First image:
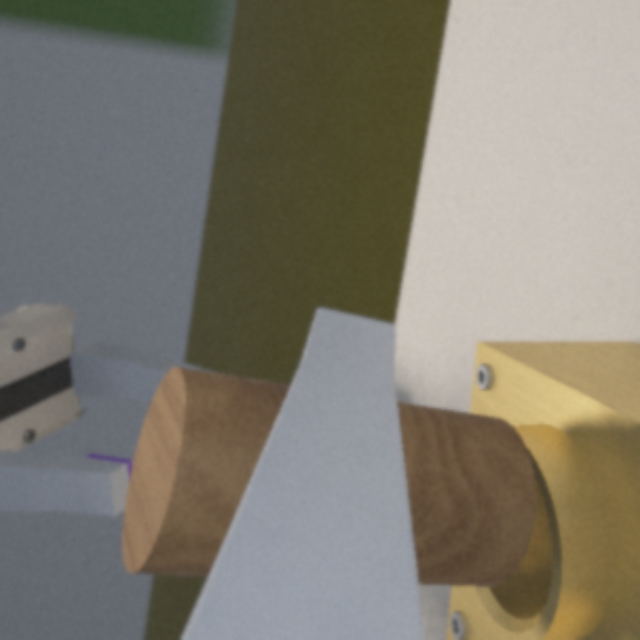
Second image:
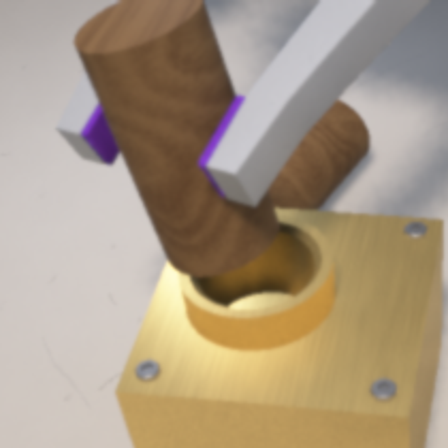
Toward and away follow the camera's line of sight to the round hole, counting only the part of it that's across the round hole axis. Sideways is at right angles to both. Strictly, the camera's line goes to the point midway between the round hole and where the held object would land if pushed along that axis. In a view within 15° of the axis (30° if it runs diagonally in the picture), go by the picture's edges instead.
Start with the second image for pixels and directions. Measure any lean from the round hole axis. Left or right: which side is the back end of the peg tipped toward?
Left
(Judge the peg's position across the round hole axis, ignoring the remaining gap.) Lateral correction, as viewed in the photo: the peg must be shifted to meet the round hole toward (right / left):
Right
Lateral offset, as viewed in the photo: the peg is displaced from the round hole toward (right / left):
Left
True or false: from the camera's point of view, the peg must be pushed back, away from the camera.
False
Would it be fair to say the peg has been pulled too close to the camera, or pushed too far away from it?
pushed
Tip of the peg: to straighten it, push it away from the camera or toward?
Away
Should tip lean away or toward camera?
away
